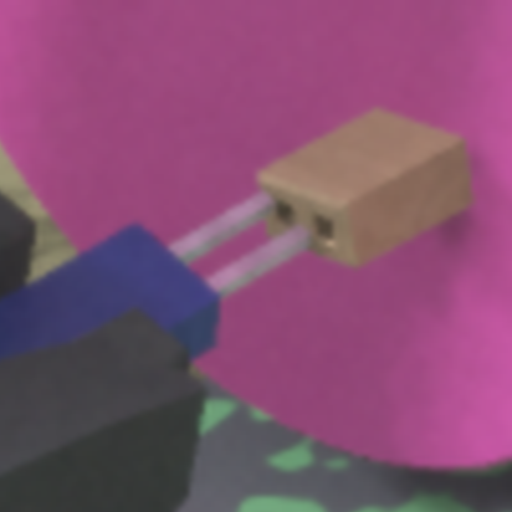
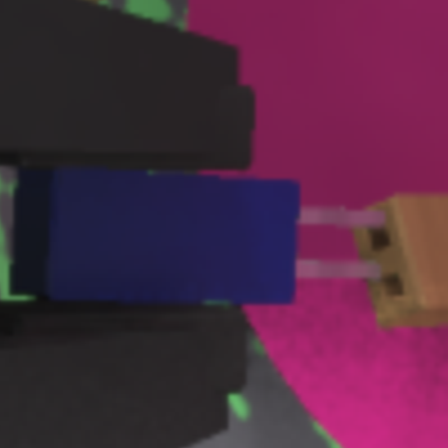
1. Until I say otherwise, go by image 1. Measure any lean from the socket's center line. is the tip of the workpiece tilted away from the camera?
no
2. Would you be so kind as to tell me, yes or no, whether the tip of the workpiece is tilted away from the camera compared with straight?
No
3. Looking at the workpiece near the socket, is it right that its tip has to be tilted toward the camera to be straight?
No
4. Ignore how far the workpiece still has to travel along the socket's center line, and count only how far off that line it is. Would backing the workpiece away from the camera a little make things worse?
Yes
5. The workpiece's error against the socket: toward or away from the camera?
Away
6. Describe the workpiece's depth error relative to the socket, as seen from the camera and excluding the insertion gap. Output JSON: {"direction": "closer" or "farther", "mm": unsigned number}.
{"direction": "farther", "mm": 1.0}
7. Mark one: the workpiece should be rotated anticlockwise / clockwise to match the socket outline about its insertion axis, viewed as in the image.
anticlockwise
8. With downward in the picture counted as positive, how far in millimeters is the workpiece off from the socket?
-0.7 mm
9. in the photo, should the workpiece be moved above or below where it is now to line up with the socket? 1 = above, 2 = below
2
